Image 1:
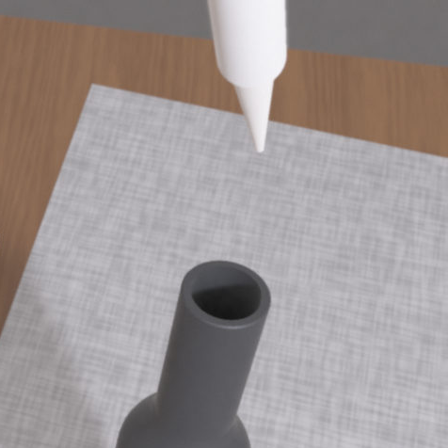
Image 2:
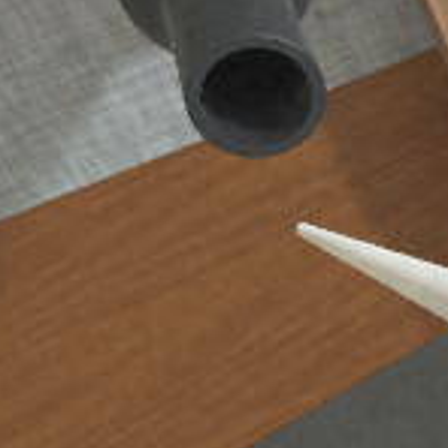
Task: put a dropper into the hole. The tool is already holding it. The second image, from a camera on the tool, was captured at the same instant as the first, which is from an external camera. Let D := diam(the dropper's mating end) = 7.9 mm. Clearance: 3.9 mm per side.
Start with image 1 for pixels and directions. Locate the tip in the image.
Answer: (259, 148)

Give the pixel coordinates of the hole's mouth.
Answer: (226, 292)

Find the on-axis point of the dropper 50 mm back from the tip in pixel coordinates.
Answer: (249, 40)

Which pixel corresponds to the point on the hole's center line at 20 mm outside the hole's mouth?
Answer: (242, 230)

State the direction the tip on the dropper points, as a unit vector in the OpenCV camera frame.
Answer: [0.25, 0.26, 0.93]

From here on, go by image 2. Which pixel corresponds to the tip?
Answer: (301, 229)

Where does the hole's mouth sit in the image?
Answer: (257, 97)

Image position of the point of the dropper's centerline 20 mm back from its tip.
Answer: (409, 276)

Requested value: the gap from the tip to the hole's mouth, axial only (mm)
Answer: 43.0 mm

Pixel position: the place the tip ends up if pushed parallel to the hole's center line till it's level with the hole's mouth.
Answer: (259, 103)

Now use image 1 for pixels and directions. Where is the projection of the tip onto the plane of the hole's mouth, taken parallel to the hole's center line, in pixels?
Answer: (221, 291)

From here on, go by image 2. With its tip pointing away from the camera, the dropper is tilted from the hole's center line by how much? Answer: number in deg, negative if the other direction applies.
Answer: -4

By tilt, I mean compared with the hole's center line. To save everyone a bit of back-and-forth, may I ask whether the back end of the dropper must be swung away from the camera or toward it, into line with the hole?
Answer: Toward

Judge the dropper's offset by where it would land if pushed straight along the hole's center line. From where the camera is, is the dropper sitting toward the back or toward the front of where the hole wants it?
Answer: back

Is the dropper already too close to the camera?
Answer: No

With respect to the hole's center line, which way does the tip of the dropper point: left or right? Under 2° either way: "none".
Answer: left

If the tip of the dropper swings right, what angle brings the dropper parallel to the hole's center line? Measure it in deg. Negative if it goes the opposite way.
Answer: 30

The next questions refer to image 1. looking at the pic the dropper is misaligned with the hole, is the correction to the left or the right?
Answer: to the right

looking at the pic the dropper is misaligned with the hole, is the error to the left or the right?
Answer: to the left

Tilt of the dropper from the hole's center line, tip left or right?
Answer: right
